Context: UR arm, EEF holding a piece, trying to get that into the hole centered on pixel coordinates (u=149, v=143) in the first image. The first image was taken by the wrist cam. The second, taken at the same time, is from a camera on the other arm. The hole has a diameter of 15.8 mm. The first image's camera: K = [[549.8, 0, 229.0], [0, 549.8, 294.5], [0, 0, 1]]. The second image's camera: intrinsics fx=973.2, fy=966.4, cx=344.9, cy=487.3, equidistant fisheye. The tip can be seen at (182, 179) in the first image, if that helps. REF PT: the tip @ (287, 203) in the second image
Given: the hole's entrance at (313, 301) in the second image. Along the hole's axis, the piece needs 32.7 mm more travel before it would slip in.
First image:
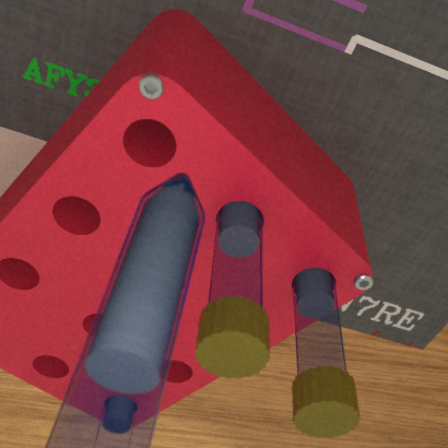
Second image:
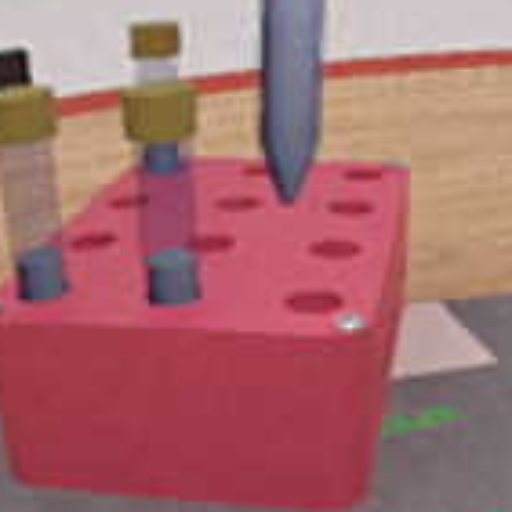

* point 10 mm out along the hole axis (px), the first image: (144, 161)
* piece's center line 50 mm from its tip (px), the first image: (132, 340)
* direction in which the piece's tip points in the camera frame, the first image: [0.12, -0.72, 0.68]
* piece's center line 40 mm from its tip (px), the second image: (291, 34)
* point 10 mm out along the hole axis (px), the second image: (313, 266)
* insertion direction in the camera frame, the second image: [-0.01, 0.81, 0.58]
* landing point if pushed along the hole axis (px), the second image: (289, 327)
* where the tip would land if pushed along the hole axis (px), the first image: (195, 116)
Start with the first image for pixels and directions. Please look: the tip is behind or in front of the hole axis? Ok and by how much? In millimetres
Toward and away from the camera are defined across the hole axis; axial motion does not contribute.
in front, 13 mm
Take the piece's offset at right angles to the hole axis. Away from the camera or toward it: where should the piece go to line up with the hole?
Away from it
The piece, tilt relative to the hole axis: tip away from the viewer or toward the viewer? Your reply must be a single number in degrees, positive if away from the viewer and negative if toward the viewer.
-4
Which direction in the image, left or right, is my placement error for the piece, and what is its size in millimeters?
Right, 11 mm
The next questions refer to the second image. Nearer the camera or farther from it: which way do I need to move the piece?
Farther from it.
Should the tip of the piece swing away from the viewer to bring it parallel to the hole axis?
yes
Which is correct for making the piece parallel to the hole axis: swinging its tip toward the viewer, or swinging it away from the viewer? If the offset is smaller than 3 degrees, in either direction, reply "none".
away
